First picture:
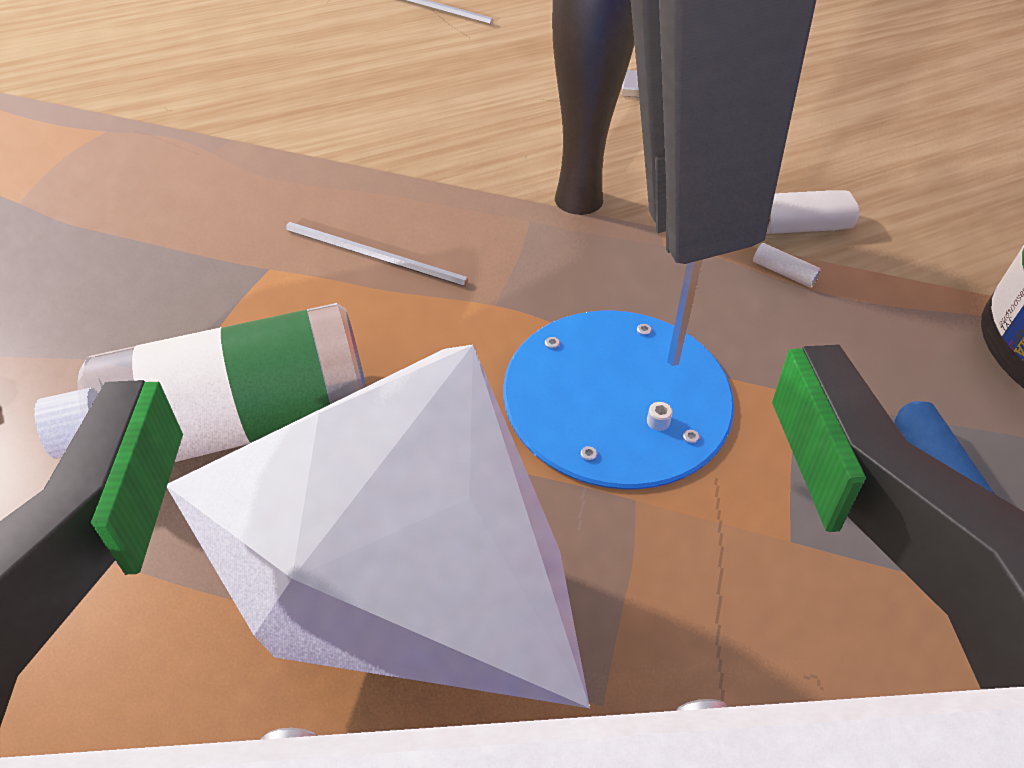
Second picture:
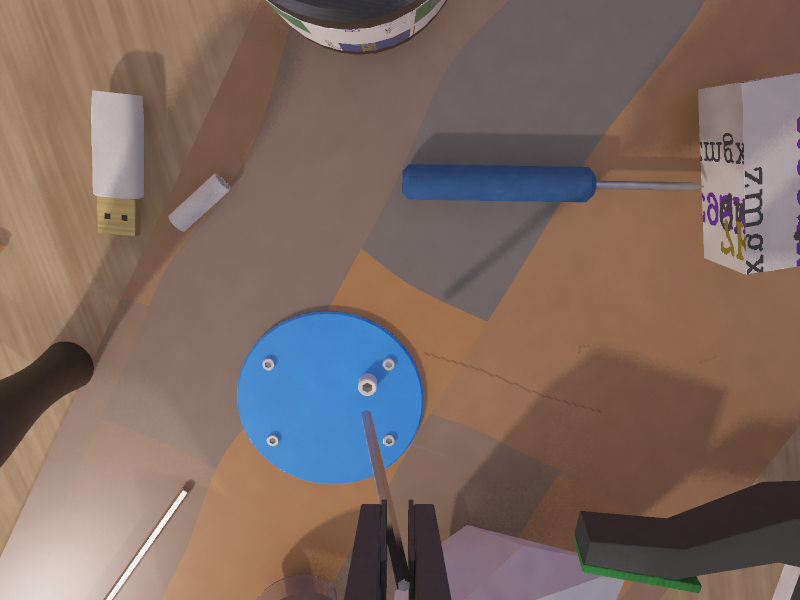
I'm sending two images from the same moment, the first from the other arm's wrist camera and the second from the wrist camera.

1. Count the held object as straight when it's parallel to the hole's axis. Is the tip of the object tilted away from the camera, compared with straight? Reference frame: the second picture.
No

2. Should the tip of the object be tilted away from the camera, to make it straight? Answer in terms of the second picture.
Yes

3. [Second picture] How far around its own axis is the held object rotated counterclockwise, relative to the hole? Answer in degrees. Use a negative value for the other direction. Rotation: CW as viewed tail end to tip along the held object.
0.0
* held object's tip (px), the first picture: (673, 360)
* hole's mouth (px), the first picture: (661, 410)
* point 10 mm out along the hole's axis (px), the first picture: (667, 386)
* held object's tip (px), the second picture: (365, 414)
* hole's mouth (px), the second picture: (367, 387)
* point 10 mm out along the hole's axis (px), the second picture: (365, 399)
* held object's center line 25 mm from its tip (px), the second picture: (376, 462)
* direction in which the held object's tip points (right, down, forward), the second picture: [-0.16, -0.36, 0.92]
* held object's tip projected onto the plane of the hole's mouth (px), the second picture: (368, 388)
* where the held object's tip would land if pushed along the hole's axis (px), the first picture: (660, 411)

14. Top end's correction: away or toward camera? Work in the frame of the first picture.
away

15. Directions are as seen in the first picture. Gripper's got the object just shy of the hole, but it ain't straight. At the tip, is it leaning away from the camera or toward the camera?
Away
